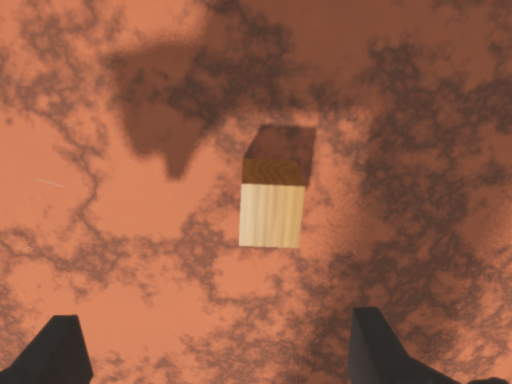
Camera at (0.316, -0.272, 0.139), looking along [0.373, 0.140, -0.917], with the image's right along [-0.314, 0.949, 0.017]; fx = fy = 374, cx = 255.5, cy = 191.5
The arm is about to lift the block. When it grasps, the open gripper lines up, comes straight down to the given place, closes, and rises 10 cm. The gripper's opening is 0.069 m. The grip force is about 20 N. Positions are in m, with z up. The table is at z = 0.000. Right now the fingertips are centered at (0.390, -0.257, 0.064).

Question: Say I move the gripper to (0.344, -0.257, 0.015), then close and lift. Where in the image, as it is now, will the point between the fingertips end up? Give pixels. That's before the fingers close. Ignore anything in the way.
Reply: (267, 131)

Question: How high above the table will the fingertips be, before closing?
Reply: 0.015 m

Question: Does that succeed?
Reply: No
